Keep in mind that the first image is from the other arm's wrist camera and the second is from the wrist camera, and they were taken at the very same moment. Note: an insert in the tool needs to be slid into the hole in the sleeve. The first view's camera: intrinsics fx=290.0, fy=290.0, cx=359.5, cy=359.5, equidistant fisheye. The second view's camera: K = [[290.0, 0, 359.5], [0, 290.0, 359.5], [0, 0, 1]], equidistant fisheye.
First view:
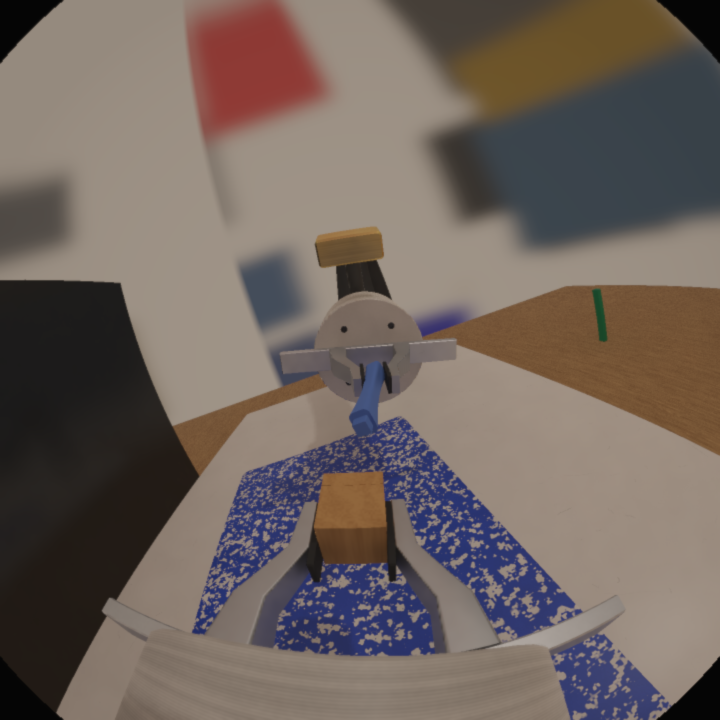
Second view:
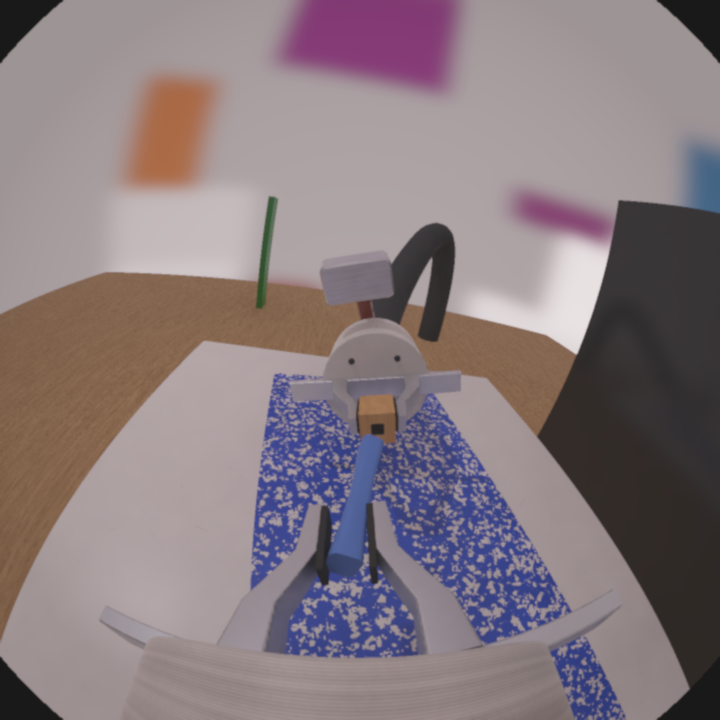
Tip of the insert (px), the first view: (361, 429)
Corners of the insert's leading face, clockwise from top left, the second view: (367, 433), (381, 438), (376, 448), (362, 444)
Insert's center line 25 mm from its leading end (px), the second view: (363, 476)
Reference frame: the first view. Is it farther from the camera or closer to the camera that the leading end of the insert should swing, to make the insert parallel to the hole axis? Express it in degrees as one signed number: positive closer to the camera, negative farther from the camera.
0.8
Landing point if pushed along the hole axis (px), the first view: (360, 471)
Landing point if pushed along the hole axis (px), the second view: (371, 413)
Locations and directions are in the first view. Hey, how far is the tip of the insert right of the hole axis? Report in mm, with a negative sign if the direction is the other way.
1.6
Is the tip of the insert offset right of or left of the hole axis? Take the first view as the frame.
Right
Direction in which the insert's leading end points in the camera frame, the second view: [0.16, -0.32, 0.94]
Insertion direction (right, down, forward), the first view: [-0.02, 0.32, -0.95]
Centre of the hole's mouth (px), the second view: (377, 429)
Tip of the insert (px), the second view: (371, 441)
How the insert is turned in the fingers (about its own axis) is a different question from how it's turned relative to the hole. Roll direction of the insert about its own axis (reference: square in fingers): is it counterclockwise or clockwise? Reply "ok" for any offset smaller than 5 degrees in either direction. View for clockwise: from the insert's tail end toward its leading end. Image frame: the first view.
Clockwise
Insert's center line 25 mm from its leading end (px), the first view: (368, 401)
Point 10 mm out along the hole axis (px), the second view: (378, 439)
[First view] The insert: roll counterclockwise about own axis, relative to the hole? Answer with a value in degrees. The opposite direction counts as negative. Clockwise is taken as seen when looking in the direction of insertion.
-23.3
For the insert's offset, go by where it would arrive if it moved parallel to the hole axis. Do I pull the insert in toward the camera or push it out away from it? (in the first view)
Push it out away from the camera, 10.6 mm.
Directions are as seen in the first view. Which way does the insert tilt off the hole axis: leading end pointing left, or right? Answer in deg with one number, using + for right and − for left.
-6.9
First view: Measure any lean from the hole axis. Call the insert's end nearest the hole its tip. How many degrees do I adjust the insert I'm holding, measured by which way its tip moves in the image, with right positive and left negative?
6.9°
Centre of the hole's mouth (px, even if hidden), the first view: (355, 493)
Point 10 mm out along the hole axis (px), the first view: (356, 475)
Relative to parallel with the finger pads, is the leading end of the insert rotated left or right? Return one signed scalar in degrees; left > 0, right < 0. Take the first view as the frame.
10.2
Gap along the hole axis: 26.5 mm
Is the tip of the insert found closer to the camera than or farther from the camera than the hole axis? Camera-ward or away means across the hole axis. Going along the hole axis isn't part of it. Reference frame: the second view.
Closer
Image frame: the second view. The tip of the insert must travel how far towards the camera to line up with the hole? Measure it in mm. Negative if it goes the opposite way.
-10.3
